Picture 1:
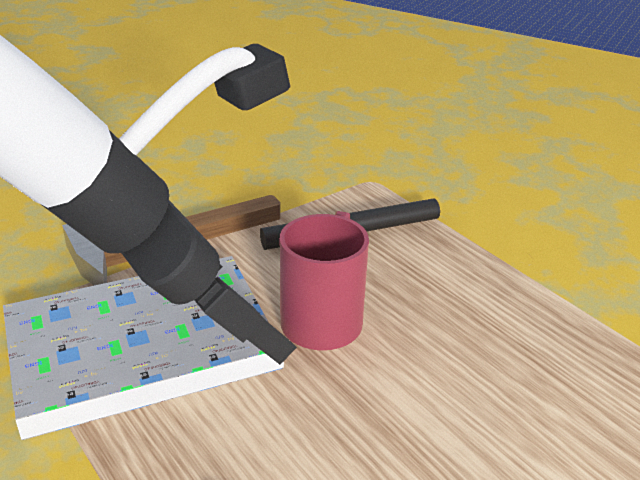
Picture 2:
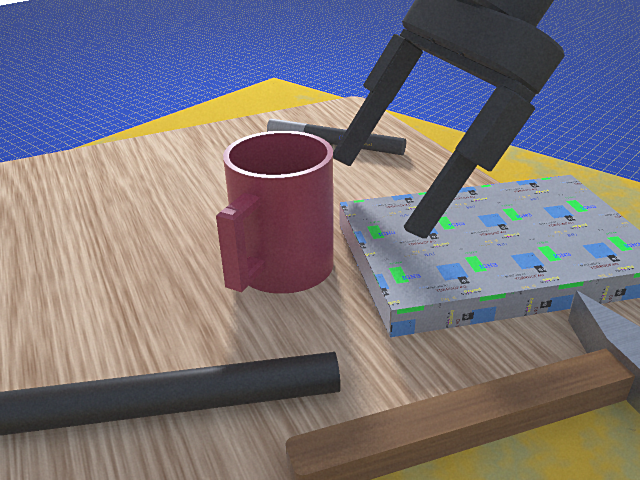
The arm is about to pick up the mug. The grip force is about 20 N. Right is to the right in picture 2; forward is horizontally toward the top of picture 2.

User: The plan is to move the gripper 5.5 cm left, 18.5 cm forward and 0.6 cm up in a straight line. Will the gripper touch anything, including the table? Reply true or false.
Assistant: false
